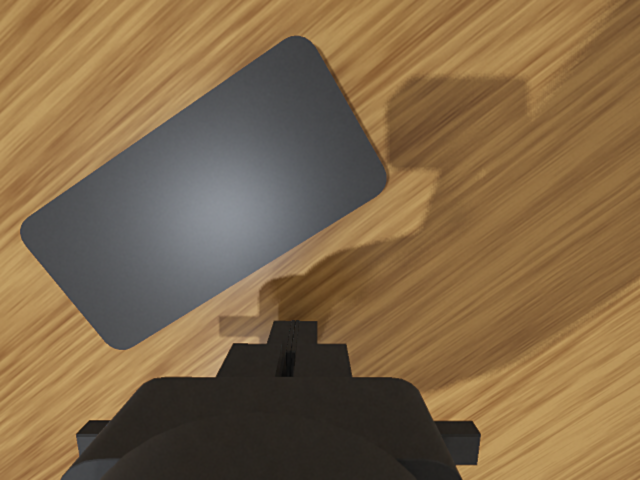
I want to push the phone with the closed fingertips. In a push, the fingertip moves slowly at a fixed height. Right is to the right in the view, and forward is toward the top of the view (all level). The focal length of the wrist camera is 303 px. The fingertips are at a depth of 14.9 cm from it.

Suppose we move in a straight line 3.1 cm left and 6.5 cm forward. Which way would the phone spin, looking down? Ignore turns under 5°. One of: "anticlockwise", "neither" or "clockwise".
anticlockwise
